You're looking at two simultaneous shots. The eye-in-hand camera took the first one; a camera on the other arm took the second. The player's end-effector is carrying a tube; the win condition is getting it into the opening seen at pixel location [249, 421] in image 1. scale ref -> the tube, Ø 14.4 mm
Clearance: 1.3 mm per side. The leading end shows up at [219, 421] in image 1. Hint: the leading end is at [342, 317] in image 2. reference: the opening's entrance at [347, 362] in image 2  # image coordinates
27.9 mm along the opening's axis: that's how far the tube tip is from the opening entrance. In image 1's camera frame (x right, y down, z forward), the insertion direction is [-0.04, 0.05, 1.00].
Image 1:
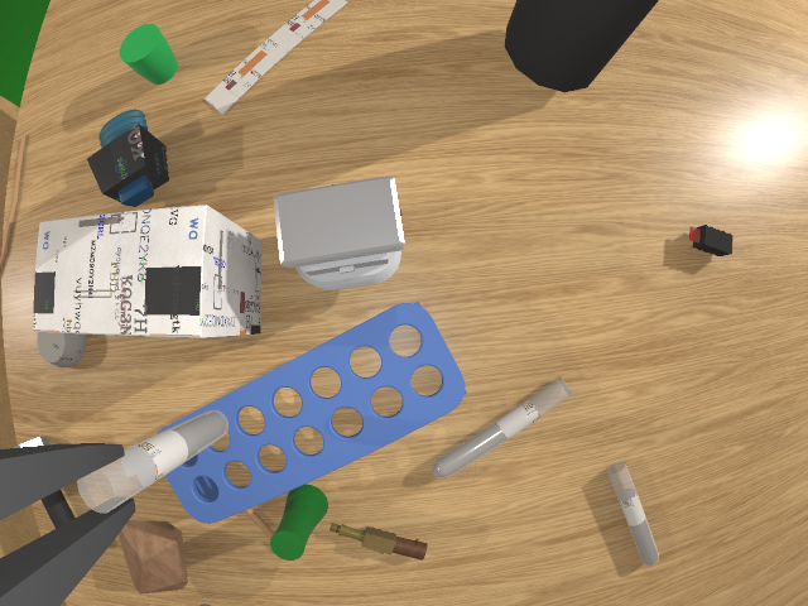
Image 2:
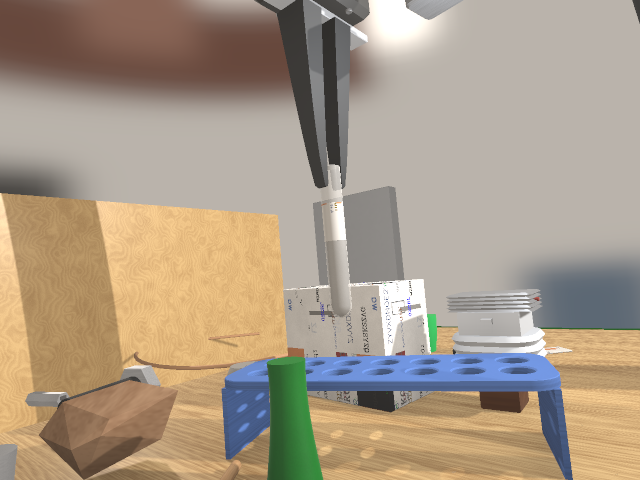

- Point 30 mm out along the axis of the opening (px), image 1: [230, 434]
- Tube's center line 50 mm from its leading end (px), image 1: [172, 447]
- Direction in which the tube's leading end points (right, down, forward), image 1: [-0.04, 0.05, 1.00]
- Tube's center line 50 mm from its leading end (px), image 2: [335, 242]
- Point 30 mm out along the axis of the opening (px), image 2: [343, 315]
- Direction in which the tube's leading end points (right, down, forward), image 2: [0.08, 0.99, -0.08]
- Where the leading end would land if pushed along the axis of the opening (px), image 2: [345, 359]
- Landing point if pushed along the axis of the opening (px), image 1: [238, 411]
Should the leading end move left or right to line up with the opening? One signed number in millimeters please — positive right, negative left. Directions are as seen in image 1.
7
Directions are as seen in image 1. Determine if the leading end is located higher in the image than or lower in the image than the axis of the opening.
Higher
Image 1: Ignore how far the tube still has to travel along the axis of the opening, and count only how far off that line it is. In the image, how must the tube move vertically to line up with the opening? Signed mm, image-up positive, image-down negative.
-5 mm
